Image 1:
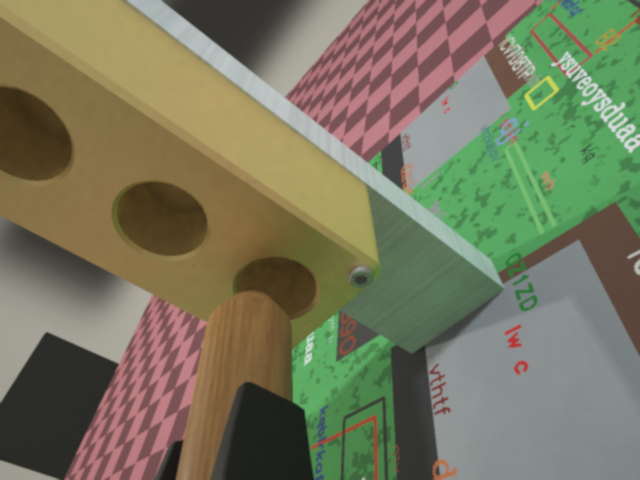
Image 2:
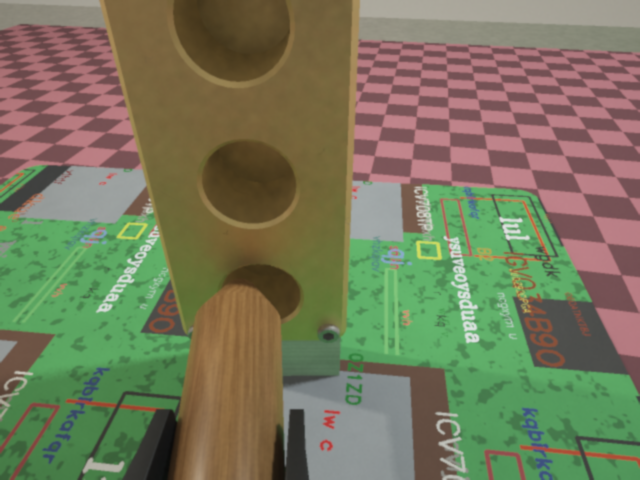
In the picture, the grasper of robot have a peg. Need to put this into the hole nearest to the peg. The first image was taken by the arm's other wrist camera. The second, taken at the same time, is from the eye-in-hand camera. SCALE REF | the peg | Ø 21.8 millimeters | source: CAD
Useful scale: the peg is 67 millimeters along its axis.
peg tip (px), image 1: [252, 297]
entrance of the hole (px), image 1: [276, 290]
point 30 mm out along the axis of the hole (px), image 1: [267, 378]
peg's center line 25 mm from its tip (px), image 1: [246, 365]
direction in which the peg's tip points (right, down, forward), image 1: [-0.06, -0.54, 0.84]
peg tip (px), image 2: [240, 289]
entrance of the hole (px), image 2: [260, 297]
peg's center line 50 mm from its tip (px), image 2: [228, 465]
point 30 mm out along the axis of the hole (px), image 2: [247, 385]
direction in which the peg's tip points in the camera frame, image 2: [-0.09, -0.60, 0.80]
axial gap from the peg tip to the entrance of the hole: 1.6 mm
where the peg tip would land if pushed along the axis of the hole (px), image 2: [241, 285]
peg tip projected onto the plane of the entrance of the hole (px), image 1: [252, 293]
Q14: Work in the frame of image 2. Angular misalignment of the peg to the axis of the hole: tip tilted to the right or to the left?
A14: left
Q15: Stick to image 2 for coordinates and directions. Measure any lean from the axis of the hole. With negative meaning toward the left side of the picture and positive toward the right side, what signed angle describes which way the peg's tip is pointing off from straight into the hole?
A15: -5°
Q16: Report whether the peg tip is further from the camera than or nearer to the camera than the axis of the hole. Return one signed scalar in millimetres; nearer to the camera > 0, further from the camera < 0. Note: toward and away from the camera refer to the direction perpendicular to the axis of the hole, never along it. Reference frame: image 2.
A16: 3.3
